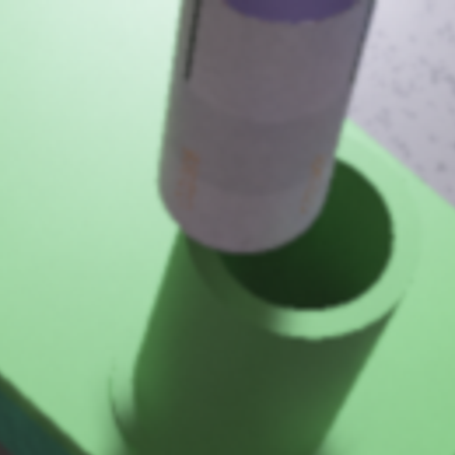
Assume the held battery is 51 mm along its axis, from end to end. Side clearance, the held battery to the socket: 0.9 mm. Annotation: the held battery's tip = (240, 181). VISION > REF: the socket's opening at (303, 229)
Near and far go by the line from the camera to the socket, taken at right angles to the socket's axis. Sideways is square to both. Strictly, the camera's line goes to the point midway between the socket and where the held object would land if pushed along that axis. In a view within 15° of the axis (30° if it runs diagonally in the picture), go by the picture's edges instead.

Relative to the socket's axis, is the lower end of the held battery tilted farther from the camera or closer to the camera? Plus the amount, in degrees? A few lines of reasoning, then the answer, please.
If it were straight, the held battery would be seen about 35° from end-on
It's seen about 36° from end-on
Its upper end leans 36 - 35 = 1° farther from the camera, so its lower end points closer to the camera
Answer: 1 degree closer

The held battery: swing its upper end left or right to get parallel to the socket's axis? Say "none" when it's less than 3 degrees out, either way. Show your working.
Lower end at (240, 181)
20 mm back along its center line: (273, 21)
If it were straight, that would be at (296, 29)
The difference has a component of 24.3 px left
At about 13.29 px/mm, that's 24.3 / 13.29 = 1.8 mm
Its upper end leans asin(1.8 / 20) = 5° that way, so its lower end points right
Answer: Right

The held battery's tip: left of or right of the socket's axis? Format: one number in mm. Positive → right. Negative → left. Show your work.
Lower end at (240, 181), socket at (303, 229)
Gap along the axis ≈ 5.0 mm
Pushed straight in, it lands at (229, 214)
Its miss has a component of 74.5 px left
Scale that way ≈ 11.53 px/mm
Offset = 74.5 / 11.53 = 6.5 mm
Answer: -6.5

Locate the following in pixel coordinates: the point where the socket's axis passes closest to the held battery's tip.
(317, 197)
